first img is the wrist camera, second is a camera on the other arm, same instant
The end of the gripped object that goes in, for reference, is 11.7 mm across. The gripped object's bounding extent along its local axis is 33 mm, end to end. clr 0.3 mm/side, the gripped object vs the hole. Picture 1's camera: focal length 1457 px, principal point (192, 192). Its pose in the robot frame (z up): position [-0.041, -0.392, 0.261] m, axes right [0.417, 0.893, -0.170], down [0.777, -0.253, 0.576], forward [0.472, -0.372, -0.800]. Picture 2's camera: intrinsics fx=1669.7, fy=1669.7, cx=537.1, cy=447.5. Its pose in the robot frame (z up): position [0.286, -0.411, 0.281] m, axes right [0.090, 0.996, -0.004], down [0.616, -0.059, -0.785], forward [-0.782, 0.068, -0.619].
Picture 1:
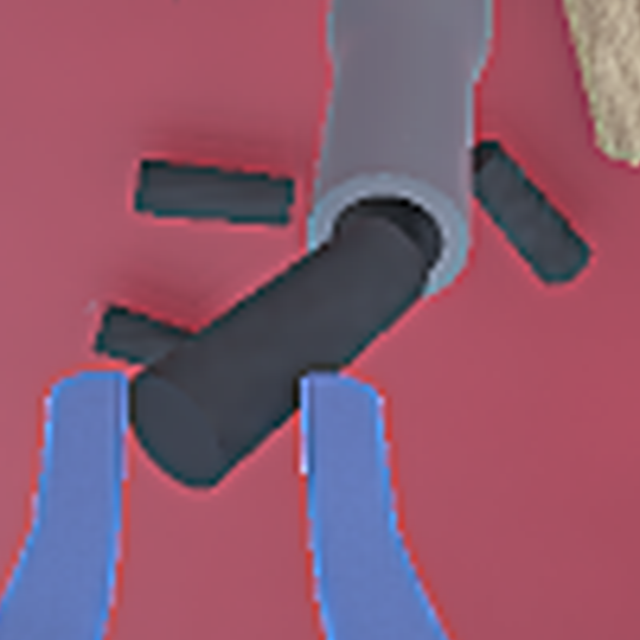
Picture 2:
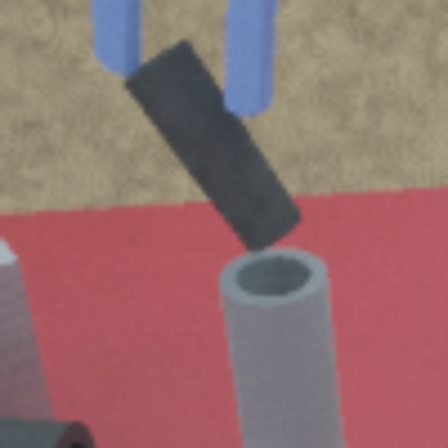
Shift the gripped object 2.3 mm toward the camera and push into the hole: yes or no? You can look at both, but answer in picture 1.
No. That move goes the wrong way. Swing the gripped object's rear end 32° right, pivoting on its leading end. Shift the gripped object 2.3 mm away from the camera. Then push it straight in.
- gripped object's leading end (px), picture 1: (385, 261)
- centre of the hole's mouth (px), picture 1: (386, 240)
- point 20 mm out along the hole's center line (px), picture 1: (374, 362)
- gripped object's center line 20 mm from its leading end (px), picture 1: (263, 358)
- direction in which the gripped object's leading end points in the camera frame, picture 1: [0.67, -0.44, 0.60]
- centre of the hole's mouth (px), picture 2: (273, 276)
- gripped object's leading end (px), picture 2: (276, 234)
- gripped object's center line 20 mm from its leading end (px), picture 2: (204, 132)
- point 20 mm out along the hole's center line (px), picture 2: (260, 168)
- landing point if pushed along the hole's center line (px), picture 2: (280, 269)
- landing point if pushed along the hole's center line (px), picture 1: (389, 224)
